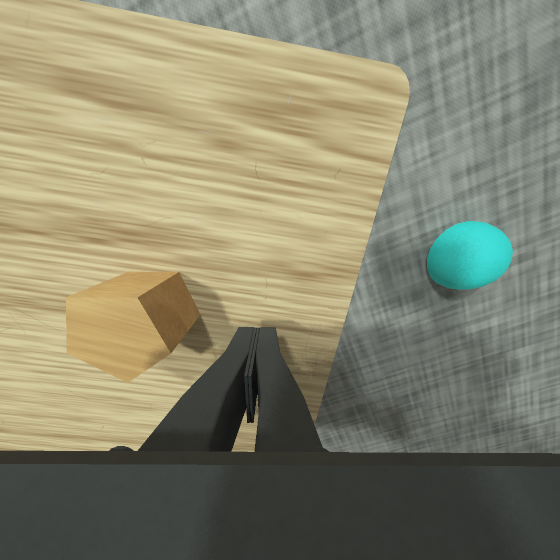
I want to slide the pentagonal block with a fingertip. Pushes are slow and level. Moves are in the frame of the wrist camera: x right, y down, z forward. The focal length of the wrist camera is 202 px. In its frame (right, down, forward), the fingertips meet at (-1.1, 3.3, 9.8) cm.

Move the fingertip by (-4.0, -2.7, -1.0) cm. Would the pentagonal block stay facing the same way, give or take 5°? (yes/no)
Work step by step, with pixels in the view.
The push goes from (257, 347) to (162, 292).
In the view, it goes mostly left.
The center of mass is at (141, 318).
The push's line passes above the center of mass.
Pushing left, above the center of mass, turns it counterclockwise.
Answer: no

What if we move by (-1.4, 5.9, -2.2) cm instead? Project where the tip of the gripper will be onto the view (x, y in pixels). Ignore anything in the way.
(213, 525)
